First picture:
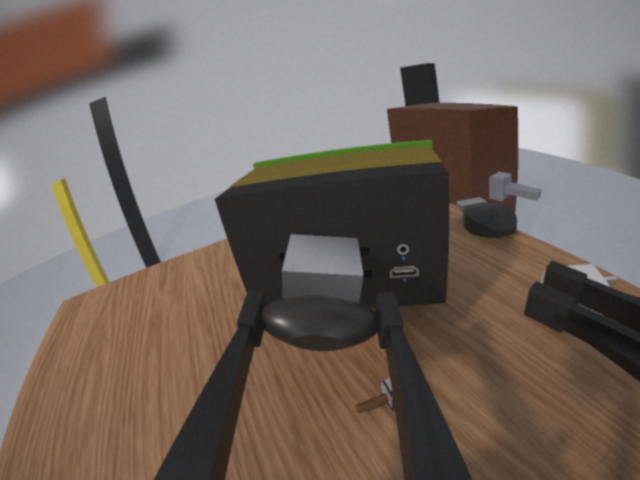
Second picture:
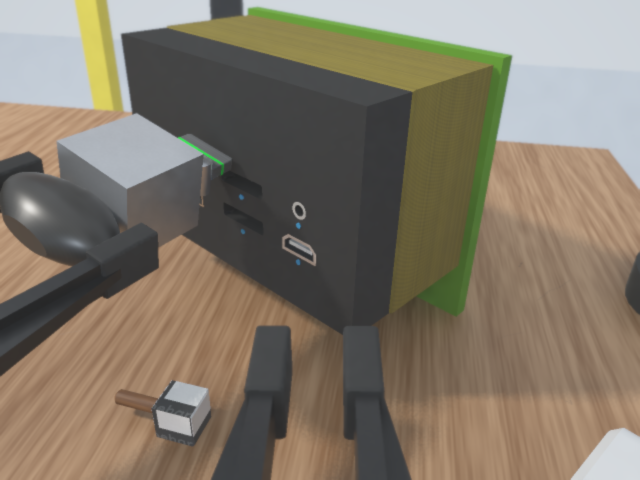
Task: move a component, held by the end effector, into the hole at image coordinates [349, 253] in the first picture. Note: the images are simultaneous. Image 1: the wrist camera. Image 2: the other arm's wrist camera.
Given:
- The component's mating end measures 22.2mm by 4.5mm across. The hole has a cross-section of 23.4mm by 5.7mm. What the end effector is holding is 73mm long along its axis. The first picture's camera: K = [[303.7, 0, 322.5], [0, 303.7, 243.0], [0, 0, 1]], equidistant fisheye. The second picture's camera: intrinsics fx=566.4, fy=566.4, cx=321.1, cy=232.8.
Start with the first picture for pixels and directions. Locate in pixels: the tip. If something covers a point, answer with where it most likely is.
(323, 242)
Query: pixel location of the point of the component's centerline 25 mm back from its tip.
(322, 267)
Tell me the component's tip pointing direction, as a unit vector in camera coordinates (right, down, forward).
[0.02, -0.49, 0.87]
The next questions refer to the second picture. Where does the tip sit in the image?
(210, 151)
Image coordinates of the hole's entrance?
(241, 183)
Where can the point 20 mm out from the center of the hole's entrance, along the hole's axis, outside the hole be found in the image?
(196, 199)
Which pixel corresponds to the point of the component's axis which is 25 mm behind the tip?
(158, 174)
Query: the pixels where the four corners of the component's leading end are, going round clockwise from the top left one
(190, 133), (232, 158), (231, 168), (189, 143)
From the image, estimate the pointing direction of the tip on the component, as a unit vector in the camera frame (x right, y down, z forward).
[0.57, -0.42, 0.71]
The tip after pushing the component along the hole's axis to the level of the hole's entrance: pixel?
(218, 148)
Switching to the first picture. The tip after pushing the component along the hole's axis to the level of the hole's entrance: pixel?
(324, 239)
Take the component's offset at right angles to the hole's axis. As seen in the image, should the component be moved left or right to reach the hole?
Right
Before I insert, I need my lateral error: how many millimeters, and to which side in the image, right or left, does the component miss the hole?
15.3 mm, left
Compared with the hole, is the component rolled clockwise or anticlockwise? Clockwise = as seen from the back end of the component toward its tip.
Clockwise
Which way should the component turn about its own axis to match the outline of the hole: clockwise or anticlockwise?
Anticlockwise
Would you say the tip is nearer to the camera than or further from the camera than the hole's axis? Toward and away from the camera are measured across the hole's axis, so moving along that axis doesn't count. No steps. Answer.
Nearer
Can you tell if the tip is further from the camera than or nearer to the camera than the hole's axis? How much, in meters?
Nearer, 0.0043 m
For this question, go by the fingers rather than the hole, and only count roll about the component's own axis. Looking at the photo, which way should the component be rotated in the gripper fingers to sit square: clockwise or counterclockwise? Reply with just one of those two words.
counterclockwise
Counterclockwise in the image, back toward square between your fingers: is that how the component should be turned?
Yes
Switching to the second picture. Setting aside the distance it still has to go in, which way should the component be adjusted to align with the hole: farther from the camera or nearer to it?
Nearer
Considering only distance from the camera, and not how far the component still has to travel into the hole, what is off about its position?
It is too far from the camera
